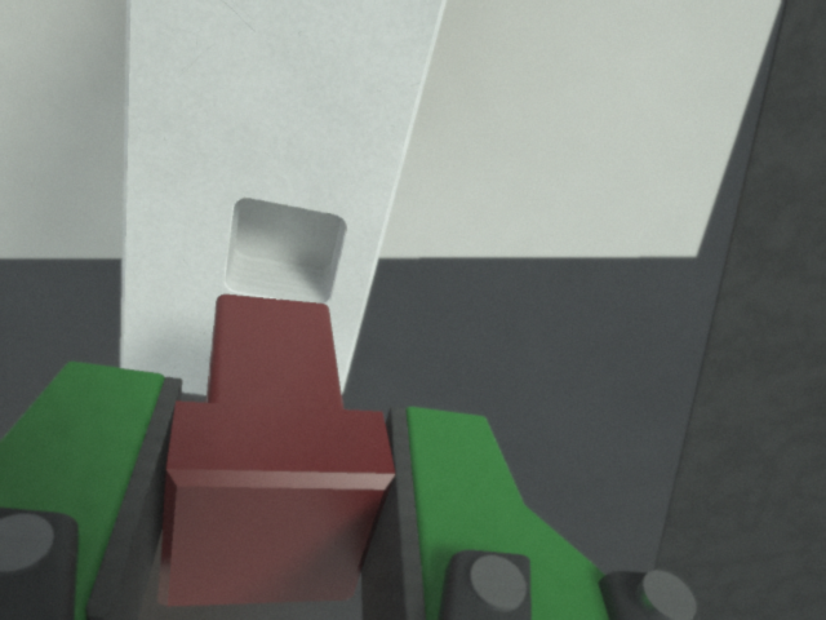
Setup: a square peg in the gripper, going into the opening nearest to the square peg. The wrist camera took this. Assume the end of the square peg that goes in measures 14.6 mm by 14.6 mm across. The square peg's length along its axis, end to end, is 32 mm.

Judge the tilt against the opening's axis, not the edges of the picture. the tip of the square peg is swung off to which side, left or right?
left
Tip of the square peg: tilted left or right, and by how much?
Left by 6°
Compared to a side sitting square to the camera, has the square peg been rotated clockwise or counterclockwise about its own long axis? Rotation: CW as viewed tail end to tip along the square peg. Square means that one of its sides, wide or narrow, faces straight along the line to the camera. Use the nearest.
clockwise
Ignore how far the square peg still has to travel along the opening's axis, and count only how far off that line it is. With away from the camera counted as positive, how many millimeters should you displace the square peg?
-4.7 mm
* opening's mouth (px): [284, 255]
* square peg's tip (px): [268, 342]
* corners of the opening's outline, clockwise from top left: [234, 196], [348, 218], [327, 307], [223, 290]
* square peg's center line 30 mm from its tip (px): [271, 531]
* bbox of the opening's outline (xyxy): [223, 196, 348, 307]
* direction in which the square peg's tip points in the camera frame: [-0.18, -0.59, 0.79]
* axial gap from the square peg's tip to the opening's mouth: 15.5 mm
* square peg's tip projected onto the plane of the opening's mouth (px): [278, 280]
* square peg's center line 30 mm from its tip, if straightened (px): [237, 529]
